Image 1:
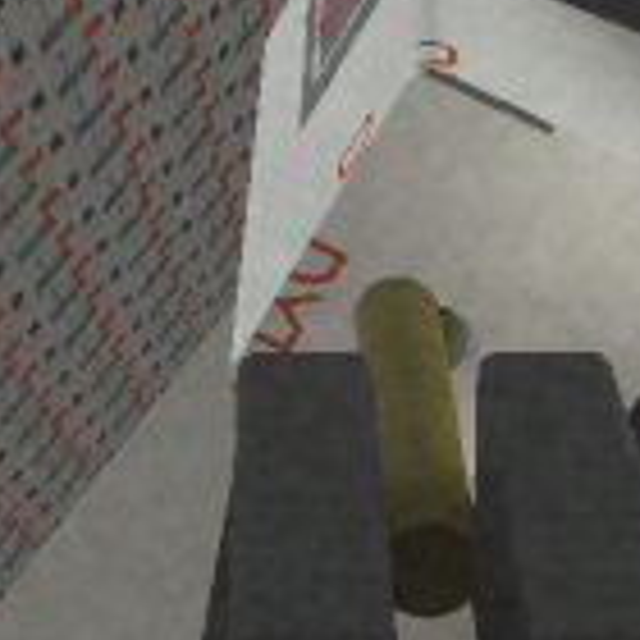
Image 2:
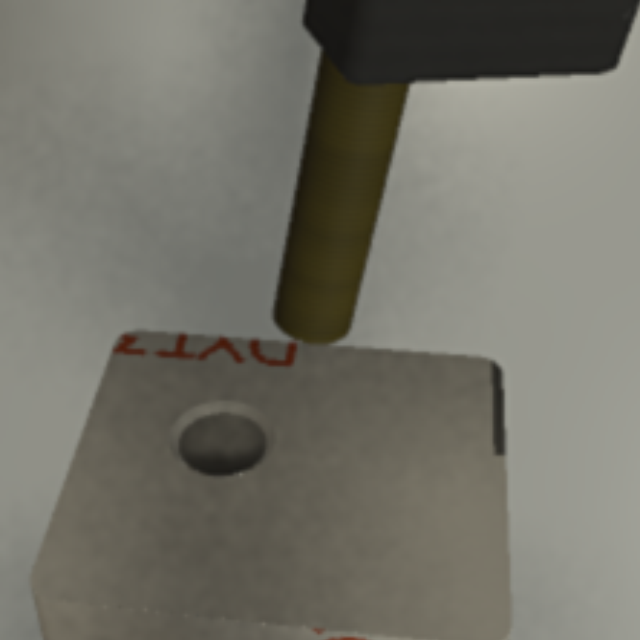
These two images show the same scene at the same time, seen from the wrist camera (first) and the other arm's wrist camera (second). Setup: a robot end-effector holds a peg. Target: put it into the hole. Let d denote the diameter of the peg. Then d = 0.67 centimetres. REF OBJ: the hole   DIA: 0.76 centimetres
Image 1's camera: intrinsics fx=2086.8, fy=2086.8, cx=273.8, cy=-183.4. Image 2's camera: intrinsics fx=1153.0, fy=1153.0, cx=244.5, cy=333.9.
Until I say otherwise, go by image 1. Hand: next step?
Swing the peg's rear end 3° left and 8° away from the camera, pivoting on its leading end. Shift the peg 2.1 mm right and 9.1 mm away from the camera. Then slide it straight in.
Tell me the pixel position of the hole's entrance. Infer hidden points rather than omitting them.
(423, 346)
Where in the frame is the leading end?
(396, 315)
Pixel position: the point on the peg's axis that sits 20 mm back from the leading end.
(413, 449)
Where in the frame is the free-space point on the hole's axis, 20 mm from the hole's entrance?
(429, 507)
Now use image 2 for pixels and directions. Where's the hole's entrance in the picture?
(222, 437)
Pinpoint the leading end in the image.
(311, 318)
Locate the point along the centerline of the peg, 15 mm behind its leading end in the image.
(345, 164)
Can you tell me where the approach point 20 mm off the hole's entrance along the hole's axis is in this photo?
(212, 244)
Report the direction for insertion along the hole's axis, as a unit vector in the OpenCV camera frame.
[0.02, 0.77, 0.64]
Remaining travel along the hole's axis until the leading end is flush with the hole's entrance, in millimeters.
8.5 mm
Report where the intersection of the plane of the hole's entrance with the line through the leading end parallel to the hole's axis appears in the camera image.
(310, 393)
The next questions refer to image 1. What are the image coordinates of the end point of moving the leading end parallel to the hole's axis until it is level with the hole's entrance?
(396, 254)
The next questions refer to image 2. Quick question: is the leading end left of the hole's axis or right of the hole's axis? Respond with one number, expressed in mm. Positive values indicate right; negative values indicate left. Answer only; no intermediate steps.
+7.7
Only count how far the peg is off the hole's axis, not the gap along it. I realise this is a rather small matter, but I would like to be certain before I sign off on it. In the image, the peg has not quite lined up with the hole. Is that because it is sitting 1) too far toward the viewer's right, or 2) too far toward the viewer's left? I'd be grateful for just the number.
1
